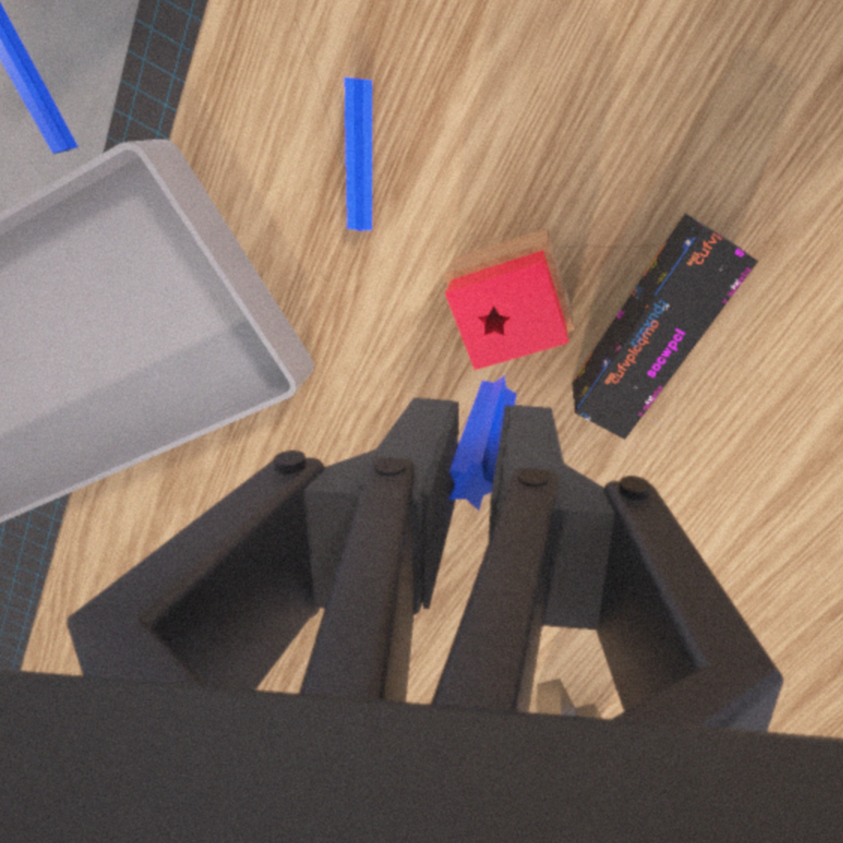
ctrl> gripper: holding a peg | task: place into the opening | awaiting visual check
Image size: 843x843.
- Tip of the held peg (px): (497, 392)
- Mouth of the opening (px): (494, 322)
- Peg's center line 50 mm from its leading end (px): (475, 470)
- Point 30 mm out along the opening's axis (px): (487, 350)
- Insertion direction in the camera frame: [0.04, -0.44, 0.90]
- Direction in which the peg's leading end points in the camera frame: [0.05, -0.33, 0.94]
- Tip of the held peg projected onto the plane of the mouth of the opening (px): (509, 315)
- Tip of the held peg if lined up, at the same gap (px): (476, 401)
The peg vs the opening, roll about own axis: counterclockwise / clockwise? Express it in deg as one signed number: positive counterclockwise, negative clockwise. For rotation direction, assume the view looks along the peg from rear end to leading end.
-21
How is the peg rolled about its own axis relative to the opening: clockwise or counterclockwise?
Clockwise
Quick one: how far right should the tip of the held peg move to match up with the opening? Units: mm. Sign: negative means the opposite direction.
-5.2
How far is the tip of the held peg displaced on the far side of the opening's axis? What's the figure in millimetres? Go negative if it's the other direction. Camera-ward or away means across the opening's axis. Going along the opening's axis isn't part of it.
-3.8
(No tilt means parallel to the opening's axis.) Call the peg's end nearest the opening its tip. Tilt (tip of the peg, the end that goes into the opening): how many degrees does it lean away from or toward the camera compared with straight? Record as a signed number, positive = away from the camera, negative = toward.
6°
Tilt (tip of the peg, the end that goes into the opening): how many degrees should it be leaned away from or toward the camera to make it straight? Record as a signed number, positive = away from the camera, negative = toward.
-6°
